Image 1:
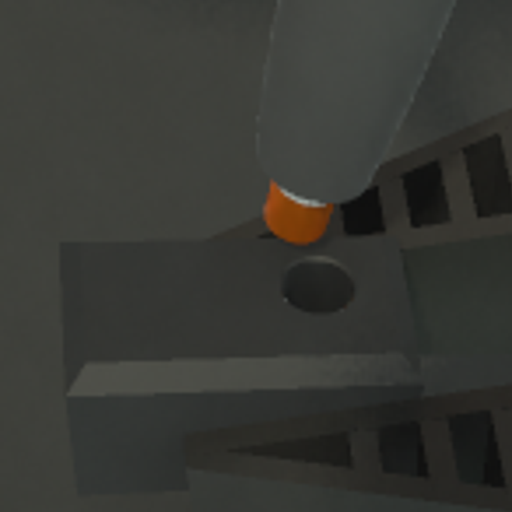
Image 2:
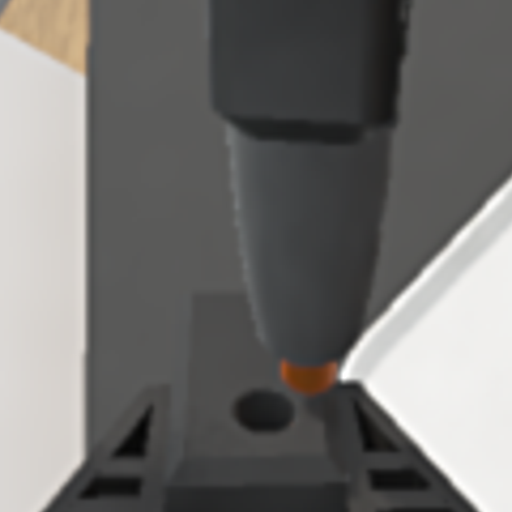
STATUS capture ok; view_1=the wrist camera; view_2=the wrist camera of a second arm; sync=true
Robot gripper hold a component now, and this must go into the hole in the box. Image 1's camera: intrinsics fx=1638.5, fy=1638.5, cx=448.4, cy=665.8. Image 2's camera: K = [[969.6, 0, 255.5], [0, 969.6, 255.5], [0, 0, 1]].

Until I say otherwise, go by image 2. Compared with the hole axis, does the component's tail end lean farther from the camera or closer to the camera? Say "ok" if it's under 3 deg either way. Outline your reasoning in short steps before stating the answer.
If it were straight, the component would be seen about 49° from end-on
It's seen about 38° from end-on
Its tail end leans 49 - 38 = 11° closer to the camera, so its tip points farther from the camera
Answer: Closer
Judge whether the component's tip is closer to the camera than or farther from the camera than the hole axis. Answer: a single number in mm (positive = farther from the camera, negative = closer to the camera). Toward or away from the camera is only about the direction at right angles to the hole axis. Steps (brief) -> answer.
Image 2: tip at (309, 373), hole at (265, 409)
Image 1: tip at (294, 220), hole at (318, 284)
Let g be the gap along the axis, d the offset away from image 2's camera, and s the offset to the right in image 2
s ≈ 4.4 mm
In image 2 it looks 3.7 mm out along the axis: 0.73 g + 0.69 d - 0.02 s = 3.7
In image 1 it looks -2.5 mm across the axis (right is positive): -0.99 d - 0.11 s = -2.5
Solving: g = 3.3 mm, d = 2.0 mm
Answer: 2.0
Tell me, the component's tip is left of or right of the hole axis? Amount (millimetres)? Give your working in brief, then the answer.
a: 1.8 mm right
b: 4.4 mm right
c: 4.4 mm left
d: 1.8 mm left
Tip at (309, 373), hole at (265, 409)
Gap along the axis ≈ 3.3 mm
Pushed straight in, it lands at (308, 396)
Its miss has a component of 42.7 px right
Scale that way ≈ 9.6 px/mm
Offset = 42.7 / 9.6 = 4.4 mm
Answer: b
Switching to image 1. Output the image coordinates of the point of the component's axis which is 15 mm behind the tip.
(336, 89)
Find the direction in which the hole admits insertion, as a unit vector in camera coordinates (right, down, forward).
[-0.12, 0.51, 0.85]
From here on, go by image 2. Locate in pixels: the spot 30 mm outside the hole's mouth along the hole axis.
(262, 152)
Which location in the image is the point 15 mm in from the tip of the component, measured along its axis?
(309, 272)
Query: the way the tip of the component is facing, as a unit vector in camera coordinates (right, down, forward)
[0.03, 0.71, 0.71]
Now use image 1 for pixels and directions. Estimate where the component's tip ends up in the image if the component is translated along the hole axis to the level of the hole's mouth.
(292, 247)
